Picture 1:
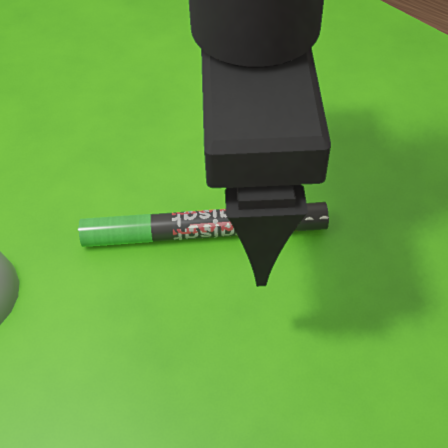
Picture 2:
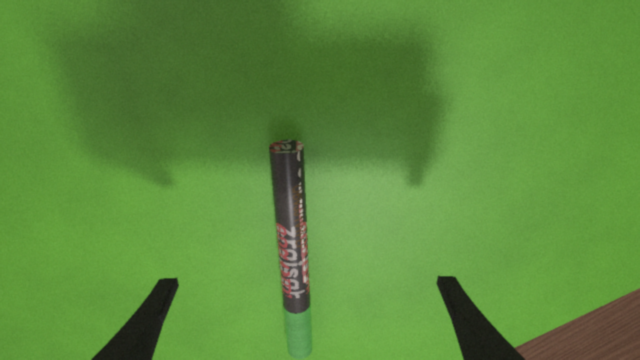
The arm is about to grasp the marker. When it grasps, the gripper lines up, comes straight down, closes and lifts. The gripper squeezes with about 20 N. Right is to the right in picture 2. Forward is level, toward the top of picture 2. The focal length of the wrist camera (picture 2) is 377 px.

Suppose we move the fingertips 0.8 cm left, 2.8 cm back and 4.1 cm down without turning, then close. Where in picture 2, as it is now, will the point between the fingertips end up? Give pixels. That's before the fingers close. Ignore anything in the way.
(295, 265)

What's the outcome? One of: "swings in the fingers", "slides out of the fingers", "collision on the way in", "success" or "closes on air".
success
